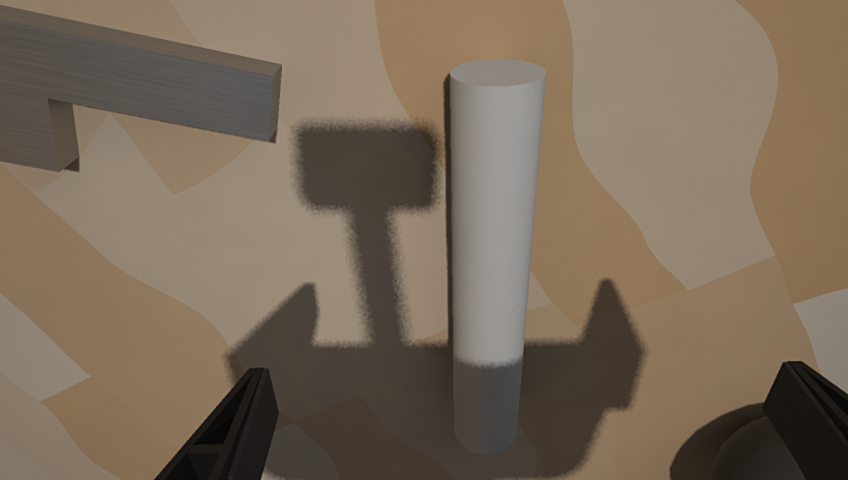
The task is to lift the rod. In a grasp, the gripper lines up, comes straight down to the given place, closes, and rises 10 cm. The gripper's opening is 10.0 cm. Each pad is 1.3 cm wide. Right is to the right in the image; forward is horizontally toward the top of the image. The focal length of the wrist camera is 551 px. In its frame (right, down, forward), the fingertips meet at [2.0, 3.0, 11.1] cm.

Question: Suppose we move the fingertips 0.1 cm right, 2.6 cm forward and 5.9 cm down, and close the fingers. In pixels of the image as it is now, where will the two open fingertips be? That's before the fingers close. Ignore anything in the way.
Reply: [315, 152] and [691, 146]

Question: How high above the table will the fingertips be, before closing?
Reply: 2.5 cm

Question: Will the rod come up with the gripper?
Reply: No

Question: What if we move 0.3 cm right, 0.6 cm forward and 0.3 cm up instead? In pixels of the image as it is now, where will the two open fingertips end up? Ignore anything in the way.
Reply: [282, 384] and [807, 378]
